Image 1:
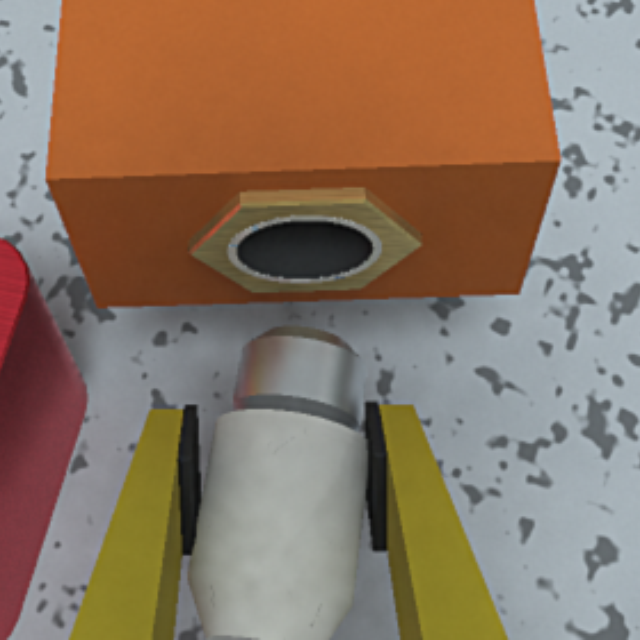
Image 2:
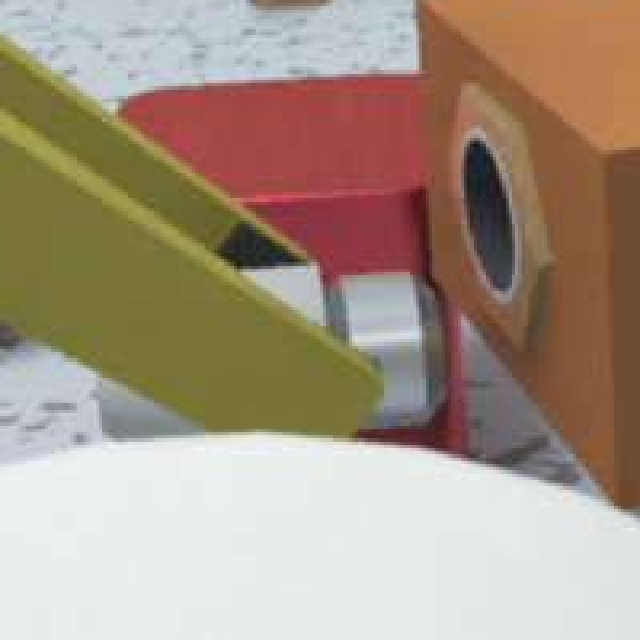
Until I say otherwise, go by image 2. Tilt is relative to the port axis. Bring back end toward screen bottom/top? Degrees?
Toward screen bottom, 5°
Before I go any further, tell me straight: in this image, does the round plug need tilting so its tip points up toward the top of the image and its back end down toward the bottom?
Yes
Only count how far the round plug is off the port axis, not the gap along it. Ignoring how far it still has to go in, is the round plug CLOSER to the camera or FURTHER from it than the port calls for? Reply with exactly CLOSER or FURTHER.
FURTHER
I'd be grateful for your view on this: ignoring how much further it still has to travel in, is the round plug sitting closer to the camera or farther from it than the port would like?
farther
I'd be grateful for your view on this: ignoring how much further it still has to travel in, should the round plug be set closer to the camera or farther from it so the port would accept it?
closer
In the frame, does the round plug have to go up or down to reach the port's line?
It has to go up in the frame.
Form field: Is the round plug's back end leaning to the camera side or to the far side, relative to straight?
The back end leans 9° to the far side.
